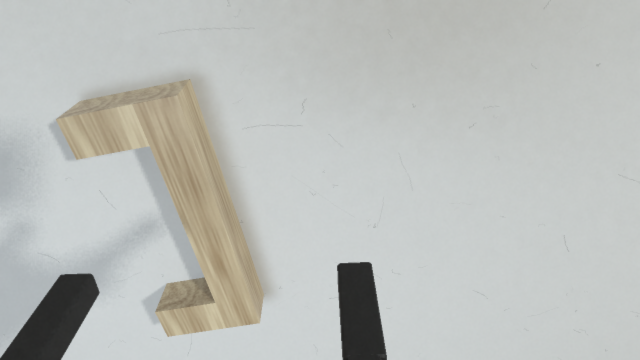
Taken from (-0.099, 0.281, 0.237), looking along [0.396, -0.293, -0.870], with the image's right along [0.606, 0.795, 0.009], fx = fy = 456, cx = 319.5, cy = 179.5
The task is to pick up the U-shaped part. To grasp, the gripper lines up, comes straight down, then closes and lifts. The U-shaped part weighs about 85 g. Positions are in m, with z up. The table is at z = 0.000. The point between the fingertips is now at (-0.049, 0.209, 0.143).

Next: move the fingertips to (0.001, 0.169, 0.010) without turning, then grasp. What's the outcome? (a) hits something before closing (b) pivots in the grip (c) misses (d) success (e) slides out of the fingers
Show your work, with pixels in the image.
Open fingertips: (213, 210) and (322, 205)
Their height above the table: 0.010 m
Way in: a finger hits the U-shaped part at (204, 220).
Answer: a

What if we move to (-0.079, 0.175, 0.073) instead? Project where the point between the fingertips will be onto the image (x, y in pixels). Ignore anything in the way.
(135, 152)

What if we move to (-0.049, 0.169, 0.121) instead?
(142, 289)

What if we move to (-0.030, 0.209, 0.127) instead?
(266, 279)

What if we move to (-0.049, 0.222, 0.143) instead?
(254, 253)
